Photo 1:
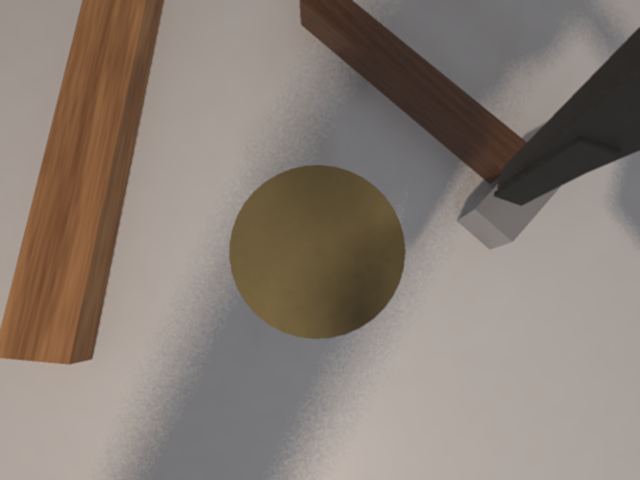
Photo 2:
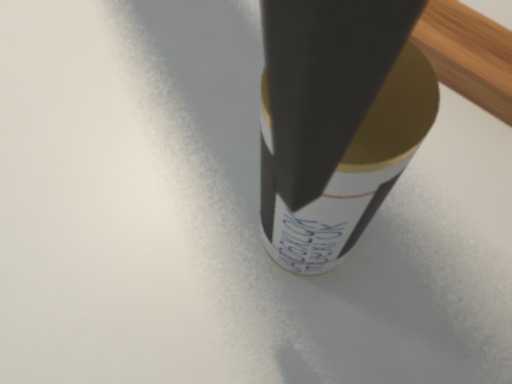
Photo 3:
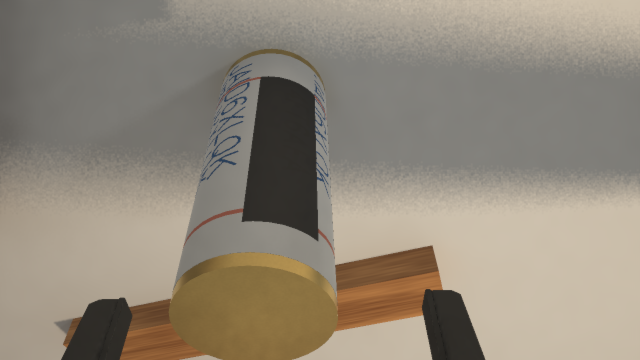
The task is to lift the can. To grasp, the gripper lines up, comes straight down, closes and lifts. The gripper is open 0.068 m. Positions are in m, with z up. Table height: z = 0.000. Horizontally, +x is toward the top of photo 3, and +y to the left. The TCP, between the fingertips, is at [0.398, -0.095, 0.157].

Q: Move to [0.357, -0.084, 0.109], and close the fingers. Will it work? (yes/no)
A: yes

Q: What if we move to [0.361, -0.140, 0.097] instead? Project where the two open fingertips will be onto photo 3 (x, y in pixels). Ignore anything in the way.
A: [318, 227] and [503, 222]

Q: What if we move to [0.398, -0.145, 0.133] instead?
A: [341, 229] and [594, 222]

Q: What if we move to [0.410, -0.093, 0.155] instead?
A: [107, 265] and [419, 256]

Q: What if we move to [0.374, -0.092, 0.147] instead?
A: [149, 327] and [395, 321]

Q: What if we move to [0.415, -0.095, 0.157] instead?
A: [109, 255] and [434, 247]
